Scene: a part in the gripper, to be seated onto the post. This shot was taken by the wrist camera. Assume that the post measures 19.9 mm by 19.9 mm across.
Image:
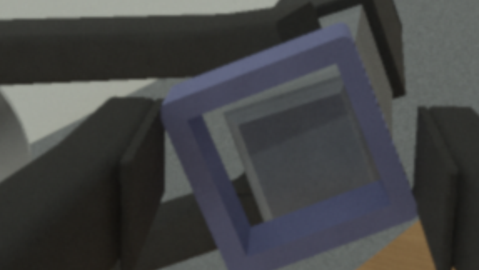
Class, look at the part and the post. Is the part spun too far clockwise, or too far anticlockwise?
anticlockwise
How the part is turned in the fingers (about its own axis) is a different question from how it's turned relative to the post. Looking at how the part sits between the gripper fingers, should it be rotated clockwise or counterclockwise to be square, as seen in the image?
Clockwise
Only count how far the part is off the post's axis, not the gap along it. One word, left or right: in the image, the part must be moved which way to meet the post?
right
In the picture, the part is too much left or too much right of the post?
Too much left
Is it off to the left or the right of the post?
left
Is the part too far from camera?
No
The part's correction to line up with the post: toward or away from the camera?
Away
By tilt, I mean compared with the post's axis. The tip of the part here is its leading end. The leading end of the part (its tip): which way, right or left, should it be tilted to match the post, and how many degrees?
Right, 5.7°
